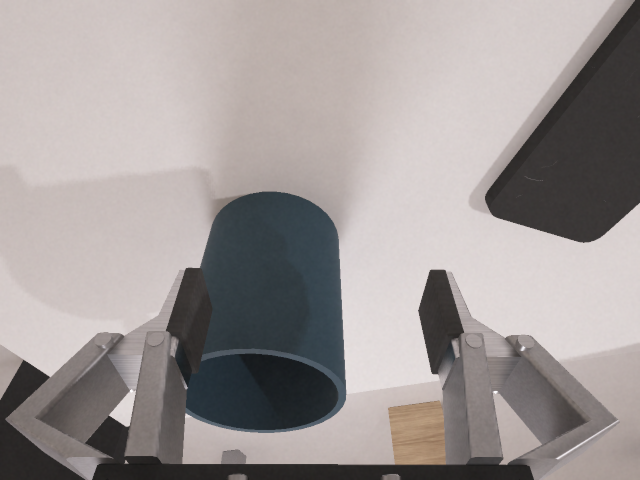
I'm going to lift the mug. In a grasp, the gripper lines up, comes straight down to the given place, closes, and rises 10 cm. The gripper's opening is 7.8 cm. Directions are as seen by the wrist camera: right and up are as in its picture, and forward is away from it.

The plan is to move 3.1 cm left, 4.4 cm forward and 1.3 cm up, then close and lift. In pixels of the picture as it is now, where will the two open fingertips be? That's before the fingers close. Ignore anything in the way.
(167, 249) and (334, 250)

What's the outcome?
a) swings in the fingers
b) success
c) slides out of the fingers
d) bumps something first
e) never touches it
c

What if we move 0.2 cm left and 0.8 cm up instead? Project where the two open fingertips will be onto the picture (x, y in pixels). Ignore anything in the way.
(203, 267) and (418, 269)

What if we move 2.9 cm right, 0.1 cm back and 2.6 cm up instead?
(286, 215) and (503, 217)
